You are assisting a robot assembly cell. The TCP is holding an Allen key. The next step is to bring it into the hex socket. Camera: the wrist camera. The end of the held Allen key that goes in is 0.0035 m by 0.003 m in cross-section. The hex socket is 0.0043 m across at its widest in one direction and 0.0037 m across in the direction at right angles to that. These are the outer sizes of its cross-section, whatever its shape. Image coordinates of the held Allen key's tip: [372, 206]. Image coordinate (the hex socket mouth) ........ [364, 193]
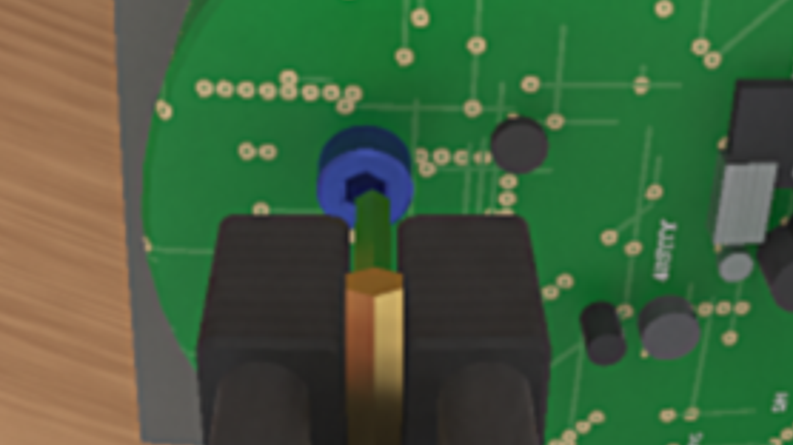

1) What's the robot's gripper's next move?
Tilt the Allen key's rear end 7° further from the camera, pivoting on its tip. Shift the Allen key 0.7 mm to the left and 2.7 mm further from the camera. Then slide it straight in.
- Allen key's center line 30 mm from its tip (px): [373, 393]
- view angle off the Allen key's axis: 25°
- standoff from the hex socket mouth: 6.6 mm
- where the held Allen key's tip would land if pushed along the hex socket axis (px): [372, 168]
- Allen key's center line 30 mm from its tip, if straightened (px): [372, 437]
